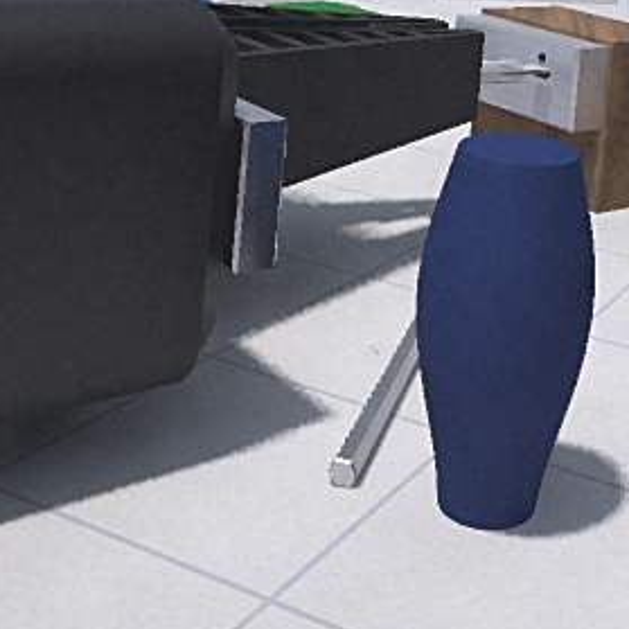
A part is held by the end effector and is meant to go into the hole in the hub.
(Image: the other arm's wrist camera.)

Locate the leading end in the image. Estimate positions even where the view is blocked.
(541, 69)

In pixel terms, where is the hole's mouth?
(541, 74)

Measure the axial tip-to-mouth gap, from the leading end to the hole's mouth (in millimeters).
1 mm

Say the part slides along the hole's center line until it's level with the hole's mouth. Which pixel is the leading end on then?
(547, 69)

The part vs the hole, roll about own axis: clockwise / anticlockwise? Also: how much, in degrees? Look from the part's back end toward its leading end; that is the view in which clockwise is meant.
Hard to tell from this view: somewhere between 4 deg clockwise and 28 deg anticlockwise. I'd look again from closer, or from another side.

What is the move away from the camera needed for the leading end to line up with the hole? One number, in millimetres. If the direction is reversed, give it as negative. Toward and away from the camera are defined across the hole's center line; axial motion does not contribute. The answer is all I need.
+2

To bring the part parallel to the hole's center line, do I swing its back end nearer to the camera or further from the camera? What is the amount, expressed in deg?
0 deg

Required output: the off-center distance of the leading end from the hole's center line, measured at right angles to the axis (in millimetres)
2 mm
